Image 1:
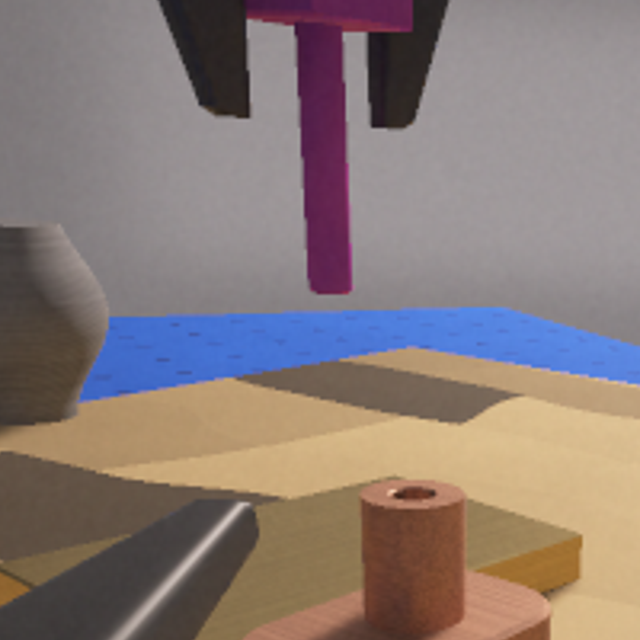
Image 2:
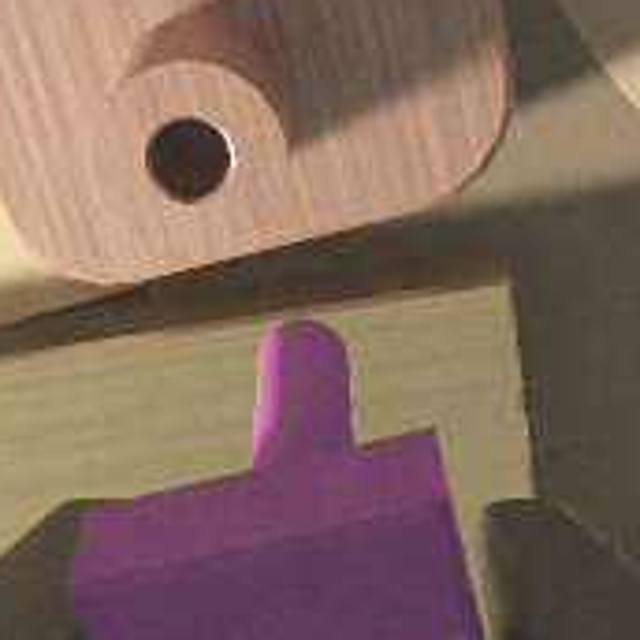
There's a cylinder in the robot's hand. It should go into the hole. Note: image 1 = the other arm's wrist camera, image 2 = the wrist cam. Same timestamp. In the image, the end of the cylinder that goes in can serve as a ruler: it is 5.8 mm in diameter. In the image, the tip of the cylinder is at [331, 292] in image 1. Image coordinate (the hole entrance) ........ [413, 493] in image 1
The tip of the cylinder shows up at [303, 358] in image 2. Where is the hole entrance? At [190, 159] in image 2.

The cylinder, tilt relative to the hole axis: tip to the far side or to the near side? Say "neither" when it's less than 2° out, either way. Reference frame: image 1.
neither
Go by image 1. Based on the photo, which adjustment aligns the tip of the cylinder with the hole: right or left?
right
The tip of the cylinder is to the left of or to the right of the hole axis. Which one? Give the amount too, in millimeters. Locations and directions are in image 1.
left, 10 mm
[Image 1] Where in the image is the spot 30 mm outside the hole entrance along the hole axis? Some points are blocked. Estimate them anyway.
[409, 285]
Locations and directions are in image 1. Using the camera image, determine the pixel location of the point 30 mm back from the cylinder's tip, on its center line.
[319, 51]
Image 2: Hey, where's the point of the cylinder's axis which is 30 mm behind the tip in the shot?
[303, 582]
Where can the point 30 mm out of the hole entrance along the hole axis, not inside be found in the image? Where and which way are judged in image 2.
[160, 288]
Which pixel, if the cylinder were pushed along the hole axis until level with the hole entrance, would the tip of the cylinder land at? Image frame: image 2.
[305, 225]
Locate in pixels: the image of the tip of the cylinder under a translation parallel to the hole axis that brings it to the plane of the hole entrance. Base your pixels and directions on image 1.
[339, 494]
